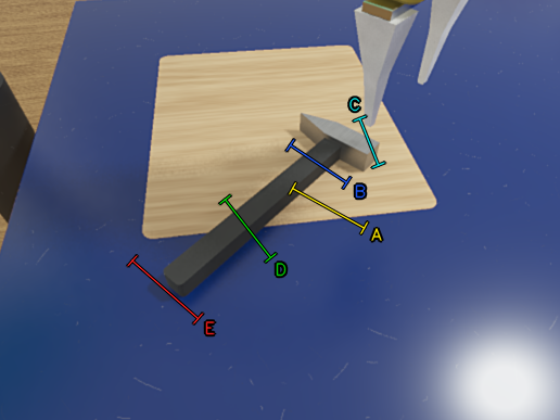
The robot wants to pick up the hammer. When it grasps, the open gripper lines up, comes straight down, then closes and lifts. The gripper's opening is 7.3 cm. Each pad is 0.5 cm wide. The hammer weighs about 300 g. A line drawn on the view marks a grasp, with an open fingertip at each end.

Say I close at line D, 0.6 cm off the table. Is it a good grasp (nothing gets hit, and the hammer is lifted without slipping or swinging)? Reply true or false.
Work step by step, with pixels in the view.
Open fingertips: (225, 199) and (270, 257)
Way in: clear.
The fingers overlap it by 1.0 cm from their tips.
Width at the pads: 2.2 cm
Once gripped, the pads press on it about 15° from head-on.
Weight: about 300 g
Center of mass: (332, 149), 12.0 cm horizontally from the middle of where it's gripped
That's more twist than the pads can resist.
Answer: false
